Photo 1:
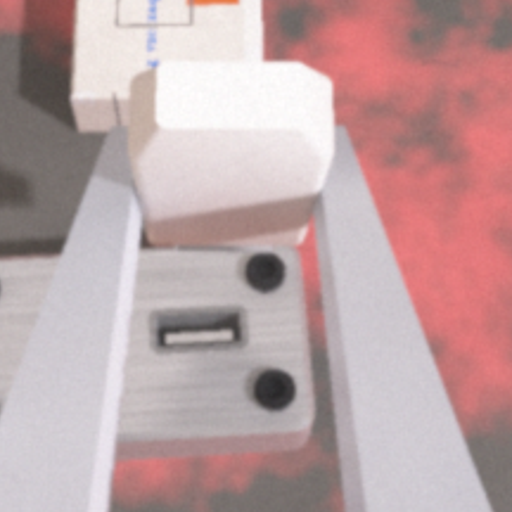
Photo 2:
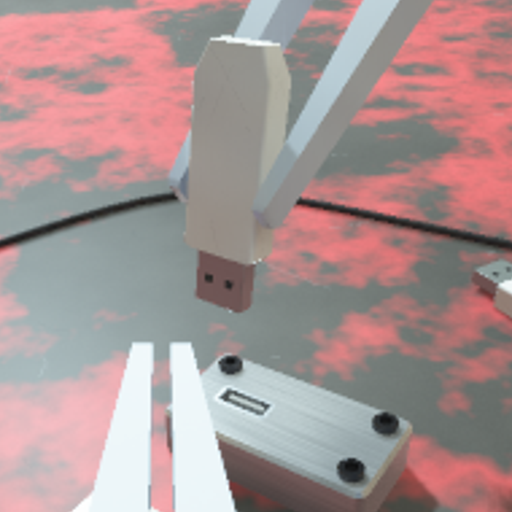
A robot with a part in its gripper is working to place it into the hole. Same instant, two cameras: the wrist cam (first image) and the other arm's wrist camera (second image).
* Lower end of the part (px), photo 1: (224, 234)
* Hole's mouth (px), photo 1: (198, 329)
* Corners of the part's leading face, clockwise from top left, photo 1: (176, 216), (273, 216), (273, 252), (175, 252)
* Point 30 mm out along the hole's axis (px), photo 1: (192, 253)
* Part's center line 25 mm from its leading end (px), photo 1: (227, 182)
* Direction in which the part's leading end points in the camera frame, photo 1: [-0.01, 0.26, 0.97]
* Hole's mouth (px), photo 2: (244, 402)
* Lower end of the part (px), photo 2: (222, 302)
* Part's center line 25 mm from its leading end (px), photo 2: (232, 189)
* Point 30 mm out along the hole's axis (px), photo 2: (245, 296)
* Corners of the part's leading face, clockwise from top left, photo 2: (194, 297), (207, 291), (251, 307), (239, 314)
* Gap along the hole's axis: 29 mm
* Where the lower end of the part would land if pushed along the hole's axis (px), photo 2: (224, 402)
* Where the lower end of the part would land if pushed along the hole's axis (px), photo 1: (225, 309)
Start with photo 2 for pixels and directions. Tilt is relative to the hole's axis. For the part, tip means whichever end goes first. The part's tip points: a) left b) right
a
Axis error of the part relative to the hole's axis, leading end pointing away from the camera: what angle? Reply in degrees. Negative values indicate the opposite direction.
-8.5
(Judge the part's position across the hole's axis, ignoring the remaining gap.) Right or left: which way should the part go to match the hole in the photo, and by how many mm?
Right, 5 mm
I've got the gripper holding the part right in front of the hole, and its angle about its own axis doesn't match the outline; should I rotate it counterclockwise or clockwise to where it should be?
Rotate it 3.5° counterclockwise.
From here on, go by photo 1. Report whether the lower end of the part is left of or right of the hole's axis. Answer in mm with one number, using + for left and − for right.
-4
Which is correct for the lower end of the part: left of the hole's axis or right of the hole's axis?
Right
